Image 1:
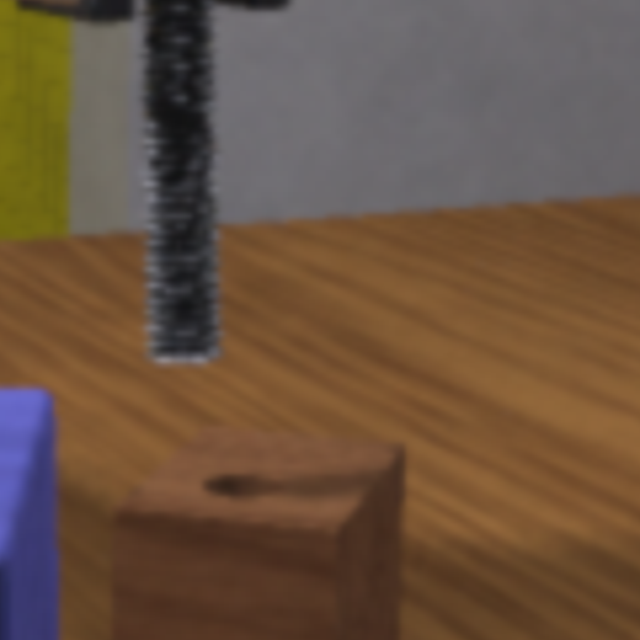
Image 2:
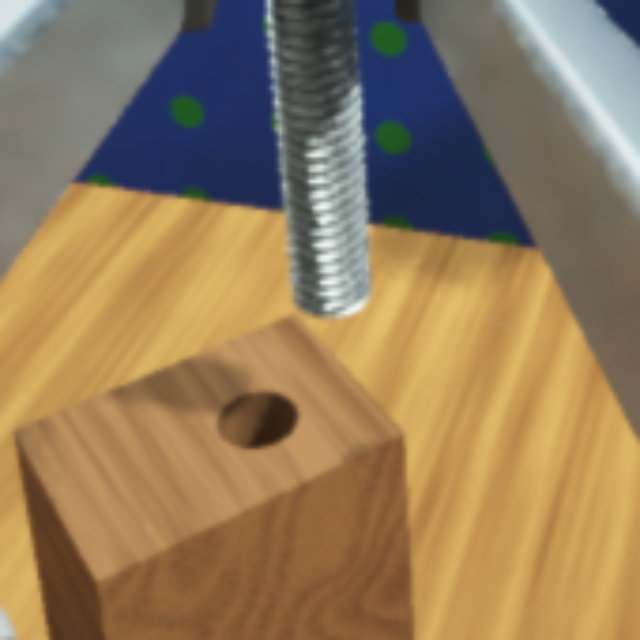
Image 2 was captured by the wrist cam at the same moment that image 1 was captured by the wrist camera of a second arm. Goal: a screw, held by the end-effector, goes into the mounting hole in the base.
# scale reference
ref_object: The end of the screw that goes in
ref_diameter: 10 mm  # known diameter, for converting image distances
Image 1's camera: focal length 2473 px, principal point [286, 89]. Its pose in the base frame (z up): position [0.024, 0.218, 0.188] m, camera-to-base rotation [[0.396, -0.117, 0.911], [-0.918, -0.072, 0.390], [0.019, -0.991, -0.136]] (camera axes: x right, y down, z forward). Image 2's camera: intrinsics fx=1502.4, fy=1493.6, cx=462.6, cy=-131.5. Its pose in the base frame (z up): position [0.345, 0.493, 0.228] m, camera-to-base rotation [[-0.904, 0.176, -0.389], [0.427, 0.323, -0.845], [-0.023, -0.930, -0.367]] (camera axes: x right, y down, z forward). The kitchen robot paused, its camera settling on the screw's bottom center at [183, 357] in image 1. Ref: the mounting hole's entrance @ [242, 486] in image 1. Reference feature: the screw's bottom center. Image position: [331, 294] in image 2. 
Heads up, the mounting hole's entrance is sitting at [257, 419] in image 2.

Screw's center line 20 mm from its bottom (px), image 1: [181, 200]
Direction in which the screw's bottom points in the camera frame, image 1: [0.01, 0.99, 0.11]
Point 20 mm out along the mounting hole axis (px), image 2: [245, 289]
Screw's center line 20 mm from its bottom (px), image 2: [322, 158]
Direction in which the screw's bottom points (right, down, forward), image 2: [0.02, 0.91, 0.41]
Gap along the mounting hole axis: 18.7 mm
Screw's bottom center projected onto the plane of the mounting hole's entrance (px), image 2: [339, 415]
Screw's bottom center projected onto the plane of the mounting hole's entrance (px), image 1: [181, 501]

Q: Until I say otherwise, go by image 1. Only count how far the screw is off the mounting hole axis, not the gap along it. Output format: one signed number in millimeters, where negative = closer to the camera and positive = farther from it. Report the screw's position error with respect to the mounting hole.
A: -6.9

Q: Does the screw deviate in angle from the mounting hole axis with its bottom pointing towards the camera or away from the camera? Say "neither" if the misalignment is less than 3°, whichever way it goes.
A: neither

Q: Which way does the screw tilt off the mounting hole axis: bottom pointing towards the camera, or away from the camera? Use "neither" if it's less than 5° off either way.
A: neither

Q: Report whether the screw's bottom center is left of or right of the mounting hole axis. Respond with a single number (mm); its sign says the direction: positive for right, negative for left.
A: -7.7

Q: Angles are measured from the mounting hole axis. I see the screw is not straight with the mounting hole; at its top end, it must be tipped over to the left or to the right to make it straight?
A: It must be tipped to the right.

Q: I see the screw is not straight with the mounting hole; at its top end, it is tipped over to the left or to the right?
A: It is tipped to the left.

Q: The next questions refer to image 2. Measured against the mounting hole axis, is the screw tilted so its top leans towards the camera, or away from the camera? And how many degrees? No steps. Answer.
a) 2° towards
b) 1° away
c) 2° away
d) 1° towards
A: a

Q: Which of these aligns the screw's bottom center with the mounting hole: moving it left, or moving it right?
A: Left

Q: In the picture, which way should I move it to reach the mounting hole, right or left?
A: left
